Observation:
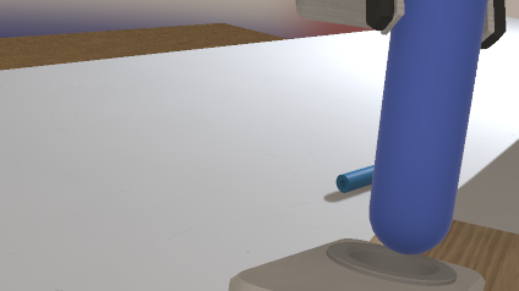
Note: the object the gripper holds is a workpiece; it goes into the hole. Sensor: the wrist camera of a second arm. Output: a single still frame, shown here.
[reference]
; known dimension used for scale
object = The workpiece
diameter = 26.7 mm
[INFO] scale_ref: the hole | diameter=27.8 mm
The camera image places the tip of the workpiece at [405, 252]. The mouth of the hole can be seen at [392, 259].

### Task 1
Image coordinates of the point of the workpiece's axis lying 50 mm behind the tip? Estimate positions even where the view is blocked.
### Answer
[428, 91]
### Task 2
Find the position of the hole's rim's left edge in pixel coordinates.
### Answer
[349, 250]
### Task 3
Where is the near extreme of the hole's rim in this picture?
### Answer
[390, 269]
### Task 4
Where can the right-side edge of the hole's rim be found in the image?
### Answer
[435, 269]
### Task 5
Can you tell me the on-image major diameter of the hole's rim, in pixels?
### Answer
88 px
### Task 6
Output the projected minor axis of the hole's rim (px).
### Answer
19 px
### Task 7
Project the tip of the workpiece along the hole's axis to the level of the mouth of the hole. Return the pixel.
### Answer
[403, 258]
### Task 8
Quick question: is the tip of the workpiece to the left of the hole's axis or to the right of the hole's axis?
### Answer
Right
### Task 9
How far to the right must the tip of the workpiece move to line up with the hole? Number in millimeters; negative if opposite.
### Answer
-3.4
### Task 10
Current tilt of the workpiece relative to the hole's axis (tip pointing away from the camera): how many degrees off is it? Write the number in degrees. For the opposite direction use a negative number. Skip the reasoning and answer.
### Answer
1.7
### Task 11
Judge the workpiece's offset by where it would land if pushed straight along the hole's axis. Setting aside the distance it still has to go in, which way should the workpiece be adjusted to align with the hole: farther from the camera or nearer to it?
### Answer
Nearer
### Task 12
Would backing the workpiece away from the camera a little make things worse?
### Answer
Yes
